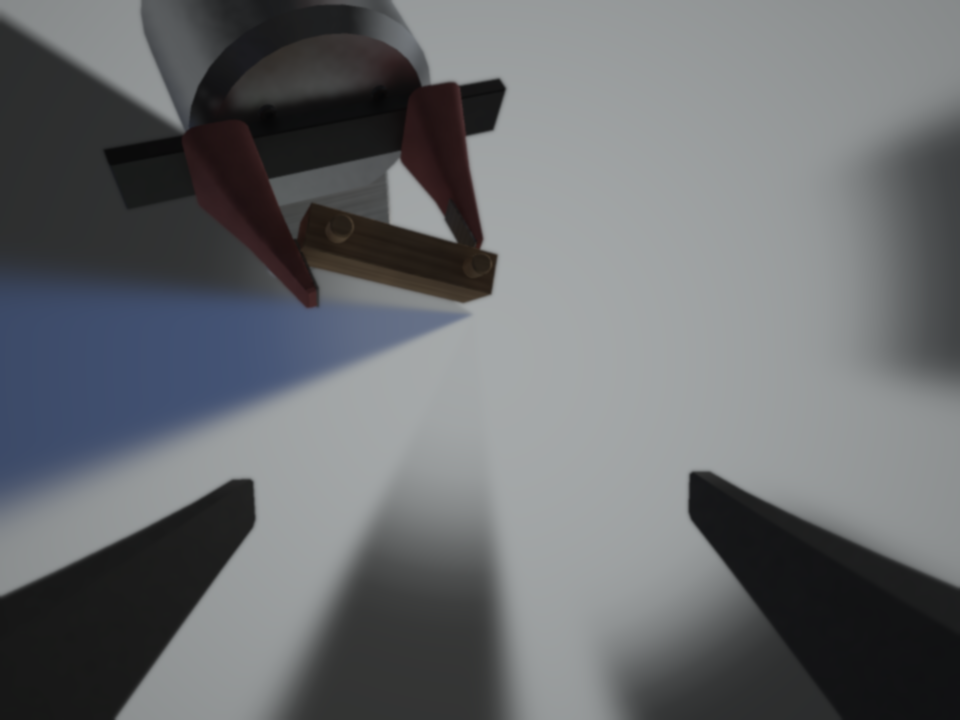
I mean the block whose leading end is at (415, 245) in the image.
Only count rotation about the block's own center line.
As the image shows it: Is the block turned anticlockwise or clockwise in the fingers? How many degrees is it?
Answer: clockwise, 30°
